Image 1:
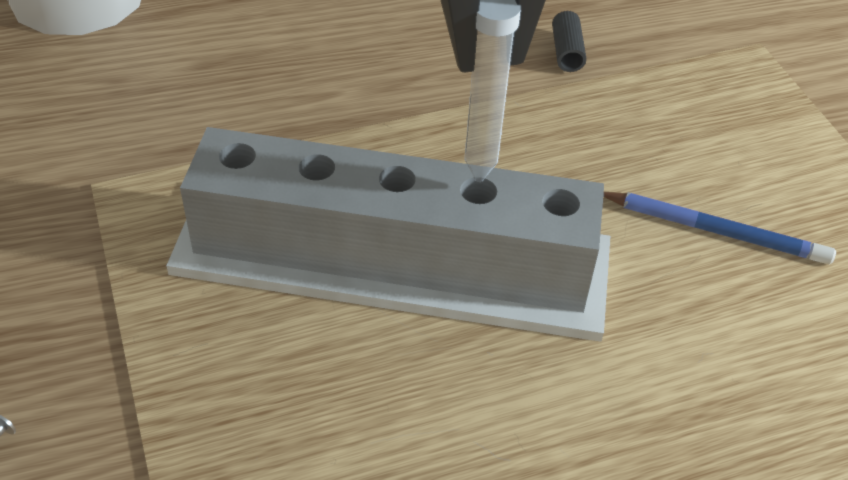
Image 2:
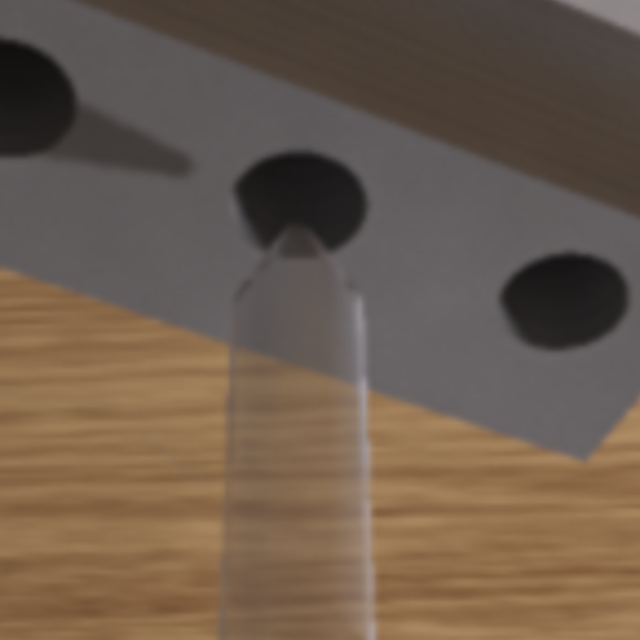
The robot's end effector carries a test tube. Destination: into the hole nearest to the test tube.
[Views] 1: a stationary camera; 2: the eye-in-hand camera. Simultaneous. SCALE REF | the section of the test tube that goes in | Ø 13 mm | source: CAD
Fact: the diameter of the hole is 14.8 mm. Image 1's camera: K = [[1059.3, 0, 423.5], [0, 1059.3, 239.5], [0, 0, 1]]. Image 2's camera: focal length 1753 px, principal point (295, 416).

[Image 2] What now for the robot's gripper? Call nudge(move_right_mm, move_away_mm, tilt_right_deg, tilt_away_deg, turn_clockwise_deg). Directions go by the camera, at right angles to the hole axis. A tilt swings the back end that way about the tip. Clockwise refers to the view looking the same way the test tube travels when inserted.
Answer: nudge(0.1, 0.6, 0, 0, 0)
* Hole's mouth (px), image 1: (478, 190)
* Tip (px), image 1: (479, 179)
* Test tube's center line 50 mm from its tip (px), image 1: (489, 82)
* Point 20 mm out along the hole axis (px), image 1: (482, 154)
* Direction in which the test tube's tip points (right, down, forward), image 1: [-0.03, 0.65, 0.76]
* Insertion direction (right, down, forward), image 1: [-0.03, 0.66, 0.75]
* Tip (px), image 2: (297, 237)
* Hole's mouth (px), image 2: (298, 206)
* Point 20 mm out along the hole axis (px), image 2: (298, 333)
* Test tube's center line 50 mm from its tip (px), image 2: (296, 617)
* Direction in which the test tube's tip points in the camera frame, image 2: [0.00, -0.72, 0.70]
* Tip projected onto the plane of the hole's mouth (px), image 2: (297, 202)
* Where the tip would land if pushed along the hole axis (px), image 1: (477, 189)
